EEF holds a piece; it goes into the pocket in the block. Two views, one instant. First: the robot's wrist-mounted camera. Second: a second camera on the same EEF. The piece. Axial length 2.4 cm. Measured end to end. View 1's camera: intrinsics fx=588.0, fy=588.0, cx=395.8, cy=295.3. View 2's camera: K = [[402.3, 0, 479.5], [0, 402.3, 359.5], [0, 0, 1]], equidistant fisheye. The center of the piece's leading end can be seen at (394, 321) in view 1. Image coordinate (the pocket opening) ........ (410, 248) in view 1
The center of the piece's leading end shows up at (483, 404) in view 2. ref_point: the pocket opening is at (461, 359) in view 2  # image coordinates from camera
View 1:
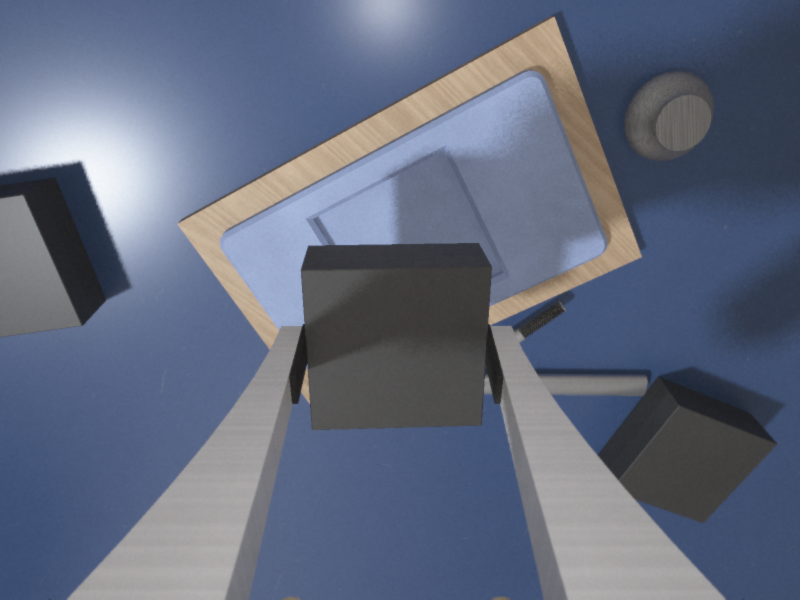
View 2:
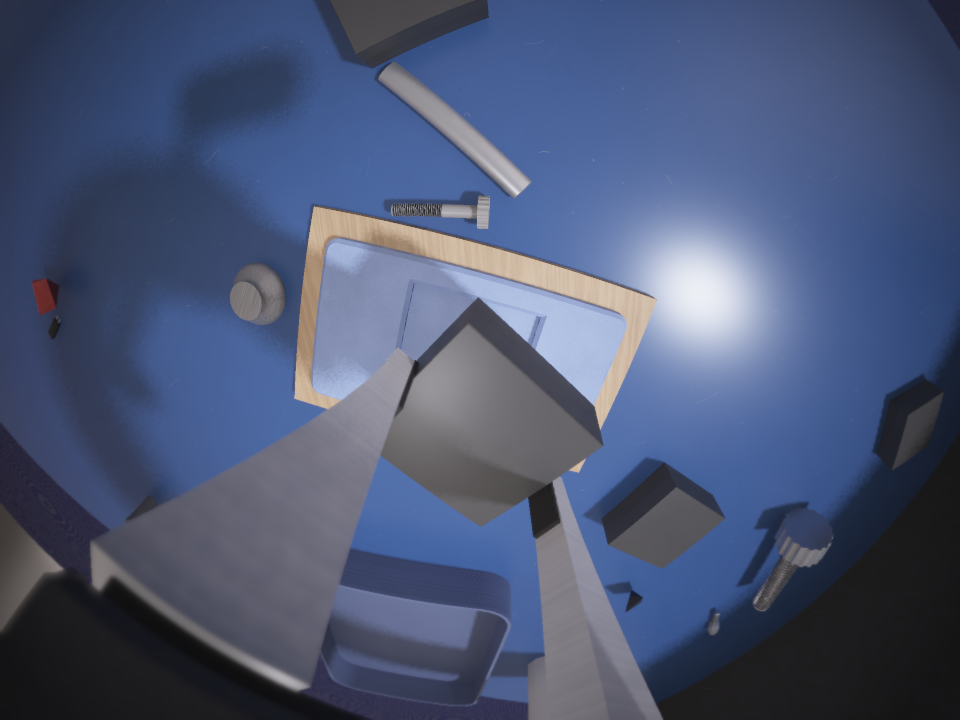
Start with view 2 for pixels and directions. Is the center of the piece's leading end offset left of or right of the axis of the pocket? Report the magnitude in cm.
right, 1.16 cm

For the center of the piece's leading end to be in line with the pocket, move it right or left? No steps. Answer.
left

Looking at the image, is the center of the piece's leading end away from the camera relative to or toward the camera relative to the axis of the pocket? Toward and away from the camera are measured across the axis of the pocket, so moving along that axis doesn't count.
toward

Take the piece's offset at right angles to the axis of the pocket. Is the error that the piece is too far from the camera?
No

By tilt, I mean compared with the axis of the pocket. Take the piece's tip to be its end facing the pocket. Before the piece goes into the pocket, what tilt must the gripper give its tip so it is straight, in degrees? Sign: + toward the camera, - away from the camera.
-2.4°

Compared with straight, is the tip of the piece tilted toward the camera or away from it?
The tip is tilted 2.4° toward the camera.

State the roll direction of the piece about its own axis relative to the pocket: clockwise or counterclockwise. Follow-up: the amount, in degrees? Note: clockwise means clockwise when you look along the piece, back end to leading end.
clockwise, 27.7°

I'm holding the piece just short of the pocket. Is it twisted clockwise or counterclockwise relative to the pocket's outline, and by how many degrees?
Clockwise, 27.7 degrees.

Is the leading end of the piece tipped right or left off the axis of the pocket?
right

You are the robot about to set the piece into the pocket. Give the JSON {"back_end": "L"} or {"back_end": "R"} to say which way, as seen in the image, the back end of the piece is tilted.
{"back_end": "L"}

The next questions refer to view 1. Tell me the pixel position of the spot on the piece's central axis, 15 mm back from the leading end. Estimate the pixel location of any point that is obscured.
(396, 340)

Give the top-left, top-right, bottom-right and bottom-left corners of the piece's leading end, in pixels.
(308, 245), (478, 242), (470, 388), (317, 392)

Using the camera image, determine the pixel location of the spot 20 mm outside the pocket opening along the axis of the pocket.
(412, 268)

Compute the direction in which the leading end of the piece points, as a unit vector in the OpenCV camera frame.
[-0.04, -0.39, 0.92]

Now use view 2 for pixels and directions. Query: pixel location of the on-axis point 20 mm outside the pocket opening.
(456, 379)

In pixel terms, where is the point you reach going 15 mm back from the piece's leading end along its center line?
(478, 428)

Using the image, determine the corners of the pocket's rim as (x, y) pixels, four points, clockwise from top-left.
(412, 283), (541, 318), (504, 425), (390, 396)

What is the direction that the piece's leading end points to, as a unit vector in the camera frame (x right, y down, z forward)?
[0.11, -0.44, 0.89]

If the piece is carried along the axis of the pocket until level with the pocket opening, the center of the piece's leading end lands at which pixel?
(487, 355)

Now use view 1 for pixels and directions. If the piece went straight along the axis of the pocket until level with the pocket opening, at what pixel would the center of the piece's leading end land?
(392, 270)
